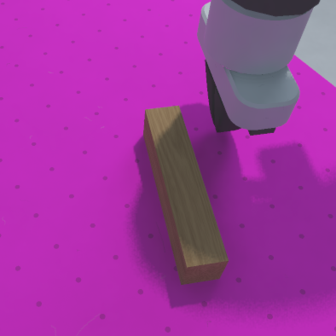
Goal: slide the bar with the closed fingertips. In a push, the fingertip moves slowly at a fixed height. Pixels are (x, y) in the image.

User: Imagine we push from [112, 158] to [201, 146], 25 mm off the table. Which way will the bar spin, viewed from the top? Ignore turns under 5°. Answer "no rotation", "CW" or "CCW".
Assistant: CW
